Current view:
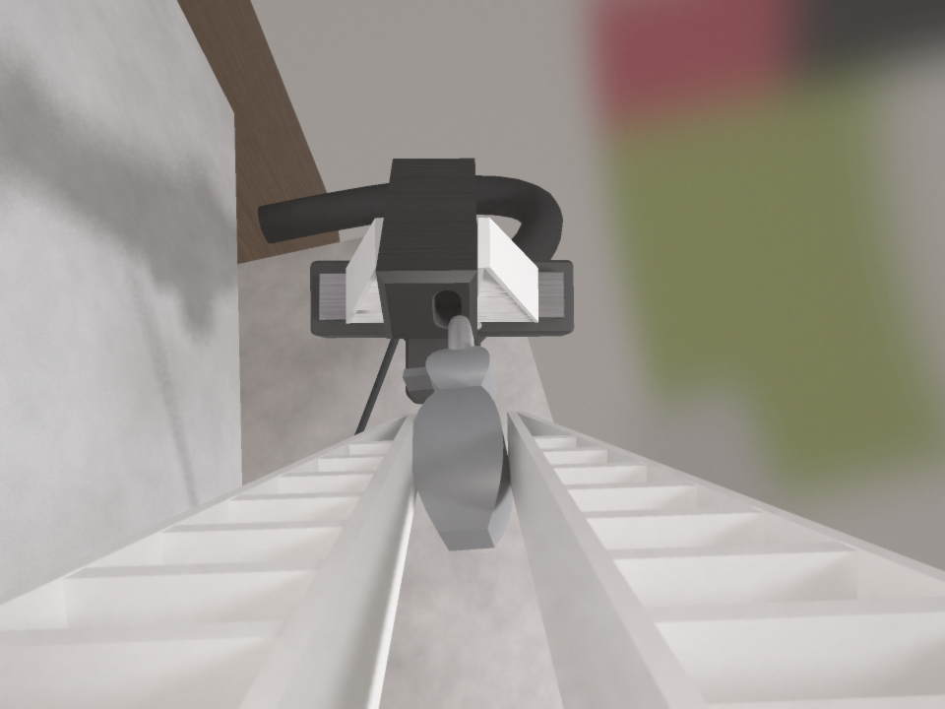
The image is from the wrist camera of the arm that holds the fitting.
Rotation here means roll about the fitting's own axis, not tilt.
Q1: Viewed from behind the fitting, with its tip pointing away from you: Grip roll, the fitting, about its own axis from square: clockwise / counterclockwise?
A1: counterclockwise
